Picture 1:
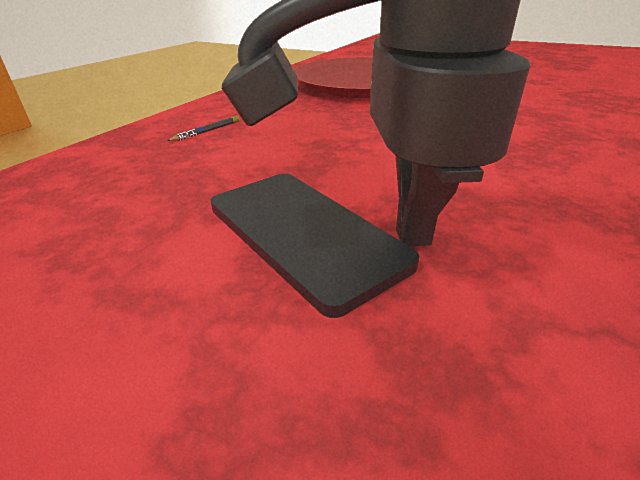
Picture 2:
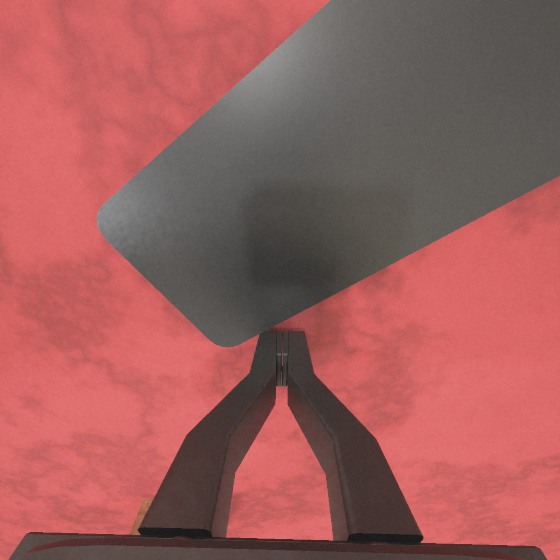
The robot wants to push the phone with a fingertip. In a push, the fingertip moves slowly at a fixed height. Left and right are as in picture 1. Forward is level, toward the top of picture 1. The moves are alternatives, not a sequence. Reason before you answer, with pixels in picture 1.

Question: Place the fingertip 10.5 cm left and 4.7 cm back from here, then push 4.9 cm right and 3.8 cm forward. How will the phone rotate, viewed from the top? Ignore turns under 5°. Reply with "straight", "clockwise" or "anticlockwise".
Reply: Center of mass: (303, 229)
Path: (246, 286) to (330, 246)
Looking along the push, its line passes 2.8 cm right of the center of mass.
Pushing on the right turns it counterclockwise.
Answer: anticlockwise

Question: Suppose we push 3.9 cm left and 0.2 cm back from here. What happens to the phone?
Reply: Center of mass: (303, 229)
Path: (413, 237) to (356, 239)
Looking along the push, its line passes 1.6 cm left of the center of mass.
Pushing on the left turns it clockwise.
Answer: It slides, and turns clockwise by about 15° (seen from above).

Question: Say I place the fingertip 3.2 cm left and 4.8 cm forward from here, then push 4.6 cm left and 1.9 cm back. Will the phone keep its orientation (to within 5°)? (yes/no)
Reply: Center of mass: (303, 229)
Path: (360, 202) to (299, 216)
Looking along the push, its line passes 1.7 cm right of the center of mass.
Pushing on the right turns it counterclockwise.
Answer: no

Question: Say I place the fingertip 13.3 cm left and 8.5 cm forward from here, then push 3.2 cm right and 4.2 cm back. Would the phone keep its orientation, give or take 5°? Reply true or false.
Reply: Center of mass: (303, 229)
Path: (238, 182) to (270, 206)
Looking along the push, its line passes 0.1 cm right of the center of mass.
That leaves almost no lever to turn it.
Answer: true

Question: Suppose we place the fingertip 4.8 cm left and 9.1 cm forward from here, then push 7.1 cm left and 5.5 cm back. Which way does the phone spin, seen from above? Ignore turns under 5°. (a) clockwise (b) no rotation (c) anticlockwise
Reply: Center of mass: (303, 229)
Path: (337, 178) to (245, 212)
Looking along the push, its line passes 4.7 cm right of the center of mass.
Pushing on the right turns it counterclockwise.
Answer: c

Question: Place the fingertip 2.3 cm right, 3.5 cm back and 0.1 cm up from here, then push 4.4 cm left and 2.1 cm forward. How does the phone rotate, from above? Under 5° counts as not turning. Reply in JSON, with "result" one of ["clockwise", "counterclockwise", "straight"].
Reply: Center of mass: (303, 229)
Path: (462, 268) to (383, 248)
The line of the push goes through the center of mass.
That leaves almost no lever to turn it.
Answer: {"result": "straight"}
